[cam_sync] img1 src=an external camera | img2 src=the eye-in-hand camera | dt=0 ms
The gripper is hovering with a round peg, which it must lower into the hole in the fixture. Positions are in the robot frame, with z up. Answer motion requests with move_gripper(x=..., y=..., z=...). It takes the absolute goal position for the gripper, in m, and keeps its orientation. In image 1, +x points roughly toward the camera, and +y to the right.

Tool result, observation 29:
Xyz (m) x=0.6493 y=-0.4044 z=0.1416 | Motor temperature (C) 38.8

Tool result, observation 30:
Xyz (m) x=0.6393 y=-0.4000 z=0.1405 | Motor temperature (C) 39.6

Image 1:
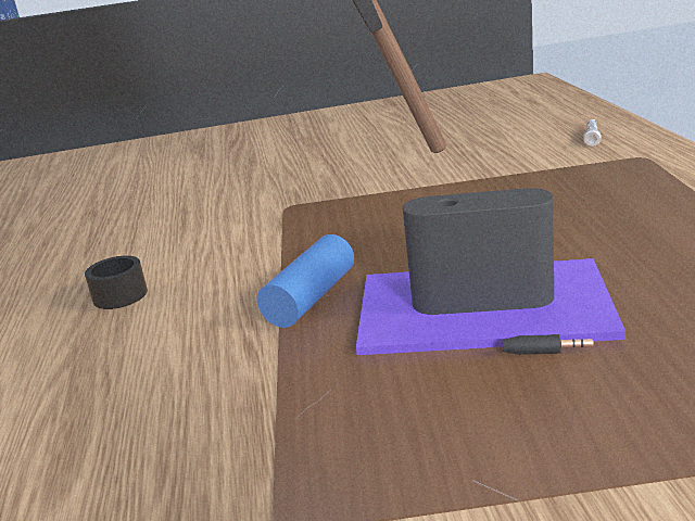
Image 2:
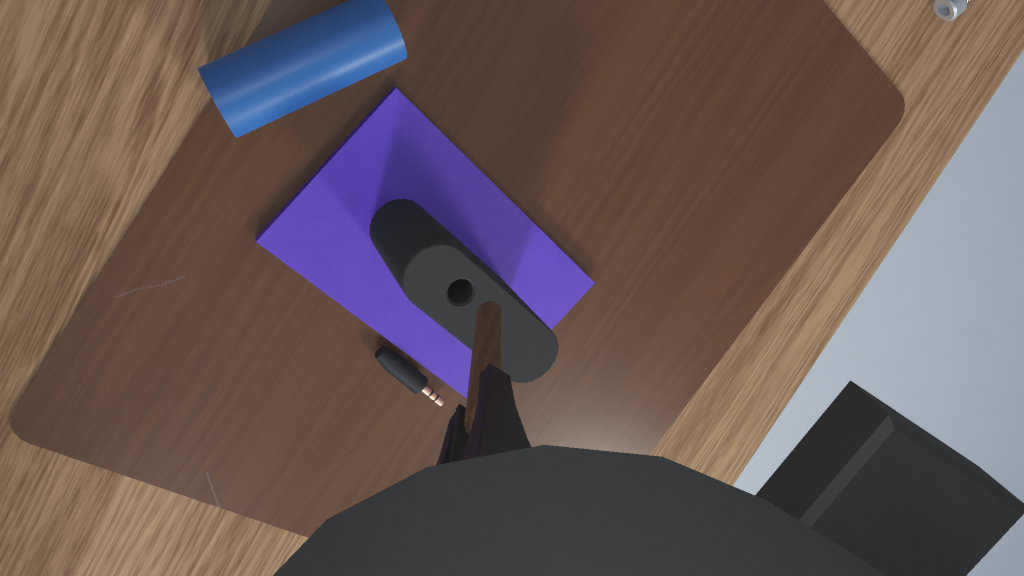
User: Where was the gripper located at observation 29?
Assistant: x=0.6493 y=-0.4044 z=0.1416
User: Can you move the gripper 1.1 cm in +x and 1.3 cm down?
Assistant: move_gripper(x=0.6503, y=-0.4000, z=0.1275)
